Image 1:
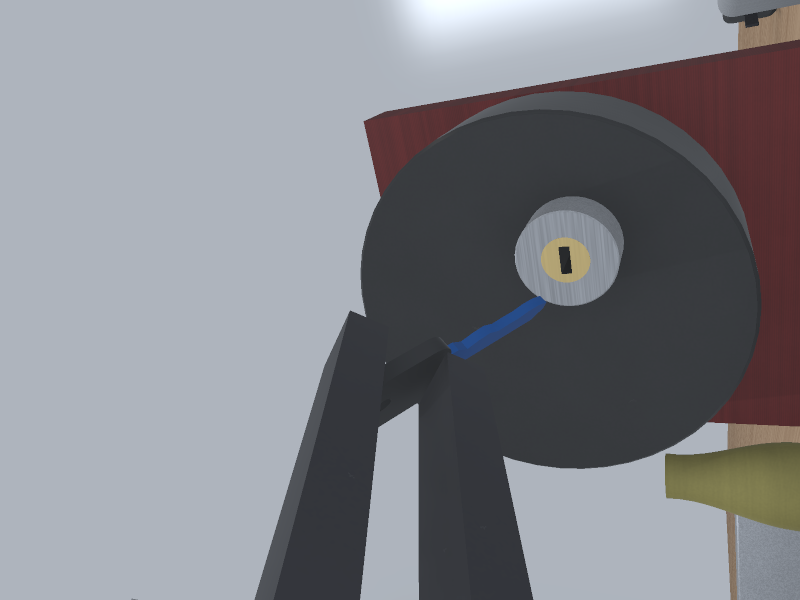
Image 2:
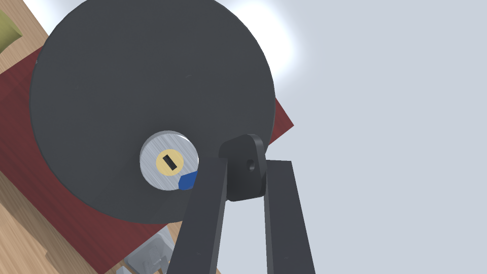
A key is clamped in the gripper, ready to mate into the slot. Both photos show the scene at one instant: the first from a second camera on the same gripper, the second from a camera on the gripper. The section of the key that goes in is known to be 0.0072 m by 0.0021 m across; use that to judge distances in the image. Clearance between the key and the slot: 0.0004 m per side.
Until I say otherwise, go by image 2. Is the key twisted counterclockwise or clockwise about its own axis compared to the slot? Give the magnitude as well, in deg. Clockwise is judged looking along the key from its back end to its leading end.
Clockwise, 36°

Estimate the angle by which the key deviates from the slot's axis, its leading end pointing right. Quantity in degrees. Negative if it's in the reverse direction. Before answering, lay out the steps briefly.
Leading end at [180, 185]
50 mm back along its center line: [262, 162]
If it were straight, that would be at [199, 231]
The difference has a component of 68.7 px right
At about 3.36 px/mm, that's 68.7 / 3.36 = 20.4 mm
Its back end leans asin(20.4 / 50) = 24° that way, so its leading end points left
Final answer: -24

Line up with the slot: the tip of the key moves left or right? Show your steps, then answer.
Leading end at [180, 185], slot at [169, 162]
Gap along the axis ≈ 33.8 mm
Pushed straight in, it lands at [173, 168]
Its miss has a component of 3.4 px right
Scale that way ≈ 2.09 px/mm
Offset = 3.4 / 2.09 = 1.6 mm
Final answer: Left

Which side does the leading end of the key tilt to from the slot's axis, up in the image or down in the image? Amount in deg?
Down, 20°

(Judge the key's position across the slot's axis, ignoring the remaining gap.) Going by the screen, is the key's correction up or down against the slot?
The correction is up on the screen.

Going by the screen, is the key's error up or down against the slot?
The error is down on the screen.
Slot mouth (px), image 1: [565, 260]
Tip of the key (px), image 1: [541, 301]
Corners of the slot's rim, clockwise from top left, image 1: [558, 246], [569, 246], [572, 273], [561, 274]
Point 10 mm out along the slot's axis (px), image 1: [559, 274]
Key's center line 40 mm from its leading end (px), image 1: [403, 384]
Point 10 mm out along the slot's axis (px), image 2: [171, 166]
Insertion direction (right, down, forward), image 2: [-0.26, -0.13, 0.96]
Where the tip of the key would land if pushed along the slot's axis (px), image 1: [565, 248]

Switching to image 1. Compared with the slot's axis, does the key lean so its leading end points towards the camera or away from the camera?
Towards

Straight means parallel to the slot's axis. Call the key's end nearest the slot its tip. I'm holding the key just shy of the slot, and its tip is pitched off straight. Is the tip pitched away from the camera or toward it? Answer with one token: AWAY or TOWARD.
TOWARD
